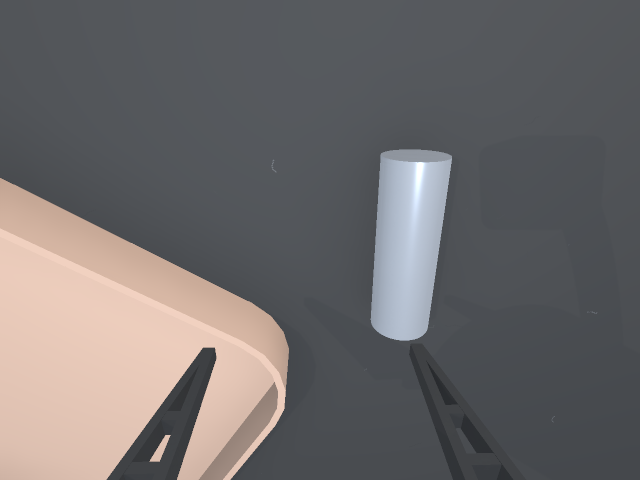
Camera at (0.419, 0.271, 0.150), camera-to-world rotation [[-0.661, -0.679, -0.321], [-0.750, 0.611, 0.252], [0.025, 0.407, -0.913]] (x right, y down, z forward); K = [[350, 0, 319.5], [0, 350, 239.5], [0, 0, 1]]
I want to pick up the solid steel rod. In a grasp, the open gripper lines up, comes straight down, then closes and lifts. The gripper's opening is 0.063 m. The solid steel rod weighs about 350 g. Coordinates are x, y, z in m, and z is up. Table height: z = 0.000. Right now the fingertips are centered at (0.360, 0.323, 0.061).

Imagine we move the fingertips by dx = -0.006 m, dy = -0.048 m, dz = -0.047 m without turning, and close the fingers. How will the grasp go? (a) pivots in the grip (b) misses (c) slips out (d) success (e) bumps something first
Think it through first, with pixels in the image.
Open fingertips: (331, 220) and (480, 219)
Their height above the table: 0.014 m
Way in: clear.
The fingers overlap it by 0.013 m from their tips.
Width at the pads: 0.026 m
Once gripped, the pads press on it about 5° from head-on.
Weight: about 350 g
Center of mass: (406, 247), 0.013 m horizontally from the middle of where it's gripped
The pads can hold that.
Answer: d
